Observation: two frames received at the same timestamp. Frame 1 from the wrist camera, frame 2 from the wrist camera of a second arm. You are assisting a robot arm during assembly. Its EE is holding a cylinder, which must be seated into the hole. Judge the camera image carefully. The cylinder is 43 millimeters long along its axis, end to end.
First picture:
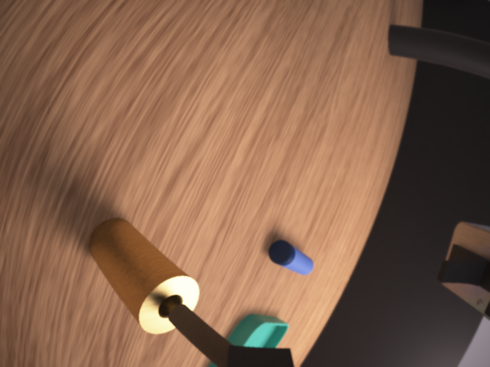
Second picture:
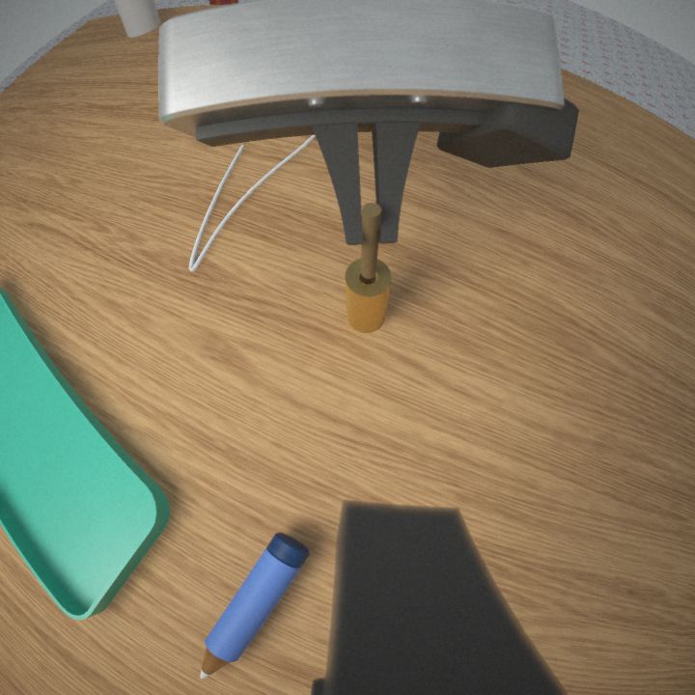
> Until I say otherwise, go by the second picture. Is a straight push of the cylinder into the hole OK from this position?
Yes. It's lined up and straight, so guide it straight in.
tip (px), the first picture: (177, 313)
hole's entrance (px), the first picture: (170, 306)
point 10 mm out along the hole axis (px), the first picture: (192, 327)
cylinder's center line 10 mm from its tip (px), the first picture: (201, 335)
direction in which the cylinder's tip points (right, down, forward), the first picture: [-0.74, -0.29, 0.60]
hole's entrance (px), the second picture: (368, 276)
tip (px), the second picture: (368, 272)
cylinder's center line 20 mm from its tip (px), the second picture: (369, 246)
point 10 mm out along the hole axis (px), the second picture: (368, 264)
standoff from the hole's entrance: 3 mm
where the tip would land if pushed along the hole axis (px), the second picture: (368, 276)
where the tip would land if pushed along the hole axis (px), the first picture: (170, 306)
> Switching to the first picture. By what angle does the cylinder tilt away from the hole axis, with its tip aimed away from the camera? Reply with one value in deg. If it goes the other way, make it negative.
0
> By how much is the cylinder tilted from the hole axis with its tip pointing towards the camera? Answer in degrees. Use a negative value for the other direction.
0
